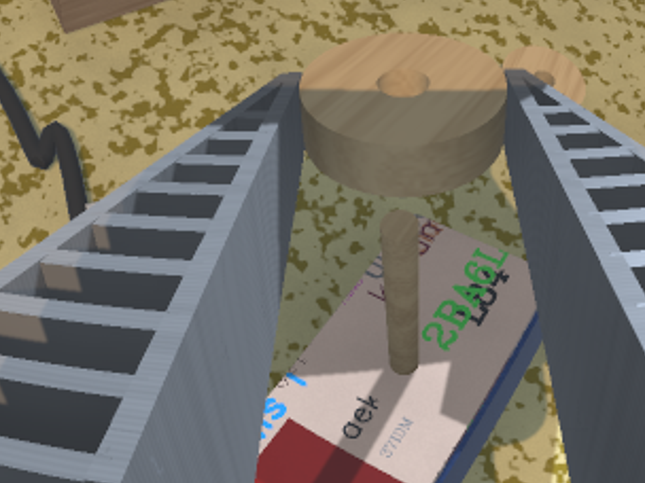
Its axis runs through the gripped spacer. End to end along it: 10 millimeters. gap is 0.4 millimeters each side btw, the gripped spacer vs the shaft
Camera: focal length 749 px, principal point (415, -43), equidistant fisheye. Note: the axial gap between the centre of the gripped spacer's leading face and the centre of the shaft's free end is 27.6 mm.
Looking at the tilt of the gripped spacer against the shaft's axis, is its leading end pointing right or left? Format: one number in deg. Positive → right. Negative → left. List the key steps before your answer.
Leading end at (403, 133)
10 mm back along its center line: (403, 83)
If it were straight, that would be at (402, 91)
The difference has a component of 0.6 px right
At about 6.23 px/mm, that's 0.6 / 6.23 = 0.1 mm
Its rear end leans asin(0.1 / 10) = 1° that way, so its leading end points left
Final answer: -1

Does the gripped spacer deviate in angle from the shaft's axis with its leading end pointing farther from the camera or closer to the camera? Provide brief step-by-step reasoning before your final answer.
If it were straight, the gripped spacer would be seen about 43° from end-on
It's seen about 54° from end-on
Its rear end leans 54 - 43 = 11° farther from the camera, so its leading end points closer to the camera
Final answer: Closer
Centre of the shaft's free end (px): (399, 225)
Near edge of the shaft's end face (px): (399, 241)
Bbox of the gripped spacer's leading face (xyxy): [303, 80, 503, 198]
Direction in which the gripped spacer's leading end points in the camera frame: [0.00, 0.92, 0.39]
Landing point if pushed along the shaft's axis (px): (405, 227)
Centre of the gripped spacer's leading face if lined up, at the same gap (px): (396, 131)
